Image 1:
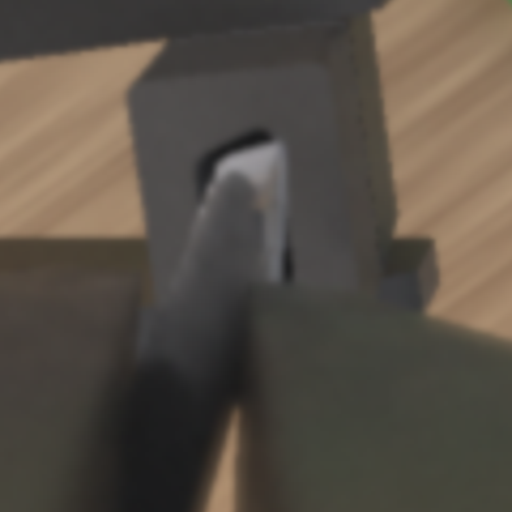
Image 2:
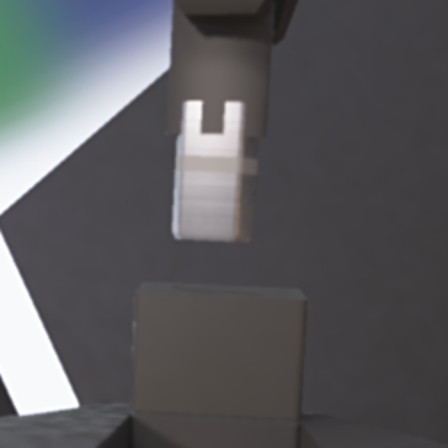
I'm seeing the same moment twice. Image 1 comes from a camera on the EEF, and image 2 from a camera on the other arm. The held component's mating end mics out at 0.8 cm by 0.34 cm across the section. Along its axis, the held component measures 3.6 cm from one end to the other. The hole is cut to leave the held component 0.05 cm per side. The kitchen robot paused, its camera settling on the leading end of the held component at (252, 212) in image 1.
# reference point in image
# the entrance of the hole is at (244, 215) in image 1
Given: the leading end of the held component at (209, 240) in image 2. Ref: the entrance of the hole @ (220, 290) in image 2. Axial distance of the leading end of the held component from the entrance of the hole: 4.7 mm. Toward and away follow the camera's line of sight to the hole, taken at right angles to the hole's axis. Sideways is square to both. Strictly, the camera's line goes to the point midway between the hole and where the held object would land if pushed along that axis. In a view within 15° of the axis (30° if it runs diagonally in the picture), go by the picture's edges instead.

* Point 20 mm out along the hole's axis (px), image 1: (184, 333)
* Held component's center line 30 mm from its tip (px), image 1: (177, 423)
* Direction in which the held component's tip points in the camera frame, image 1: [0.20, -0.21, 0.96]
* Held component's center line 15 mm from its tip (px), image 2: (218, 81)
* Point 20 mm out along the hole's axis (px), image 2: (230, 75)
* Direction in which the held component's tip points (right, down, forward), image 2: [-0.05, 0.99, 0.09]
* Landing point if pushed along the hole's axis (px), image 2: (207, 288)
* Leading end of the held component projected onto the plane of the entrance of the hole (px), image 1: (264, 189)
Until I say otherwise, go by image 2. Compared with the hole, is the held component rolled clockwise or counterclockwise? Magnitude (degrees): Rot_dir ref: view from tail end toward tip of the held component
Clockwise, 10.5°
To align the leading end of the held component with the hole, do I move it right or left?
Right
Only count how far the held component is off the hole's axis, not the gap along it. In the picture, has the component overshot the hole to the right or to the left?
It has overshot to the left.
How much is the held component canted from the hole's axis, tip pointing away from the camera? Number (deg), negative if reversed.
-2.0
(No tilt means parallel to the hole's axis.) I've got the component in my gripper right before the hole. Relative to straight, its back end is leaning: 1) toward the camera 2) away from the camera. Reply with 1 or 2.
2
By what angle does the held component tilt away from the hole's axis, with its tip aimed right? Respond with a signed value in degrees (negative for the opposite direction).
-0.7
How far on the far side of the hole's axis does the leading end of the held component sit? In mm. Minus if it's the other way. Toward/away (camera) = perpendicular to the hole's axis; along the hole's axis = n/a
1.2
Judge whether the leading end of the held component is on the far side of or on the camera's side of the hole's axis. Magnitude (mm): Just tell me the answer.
Far side, 1.2 mm
